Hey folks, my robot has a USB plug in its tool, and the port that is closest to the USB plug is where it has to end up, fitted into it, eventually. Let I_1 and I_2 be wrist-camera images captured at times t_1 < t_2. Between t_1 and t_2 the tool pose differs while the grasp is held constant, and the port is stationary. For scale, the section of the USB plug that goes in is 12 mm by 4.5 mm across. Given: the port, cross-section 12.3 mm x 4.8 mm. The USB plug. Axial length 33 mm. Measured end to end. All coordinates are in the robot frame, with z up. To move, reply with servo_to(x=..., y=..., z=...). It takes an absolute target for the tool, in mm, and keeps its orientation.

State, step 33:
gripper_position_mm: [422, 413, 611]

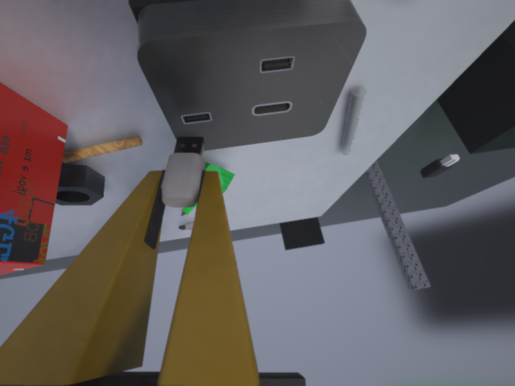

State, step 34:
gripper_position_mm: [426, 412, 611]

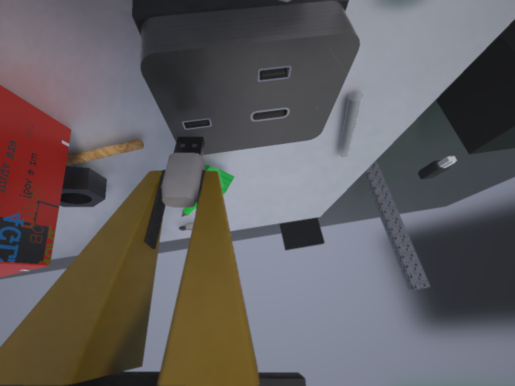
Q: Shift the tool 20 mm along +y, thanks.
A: servo_to(x=426, y=432, z=611)
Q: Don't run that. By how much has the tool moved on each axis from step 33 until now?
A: [4, -1, 0]
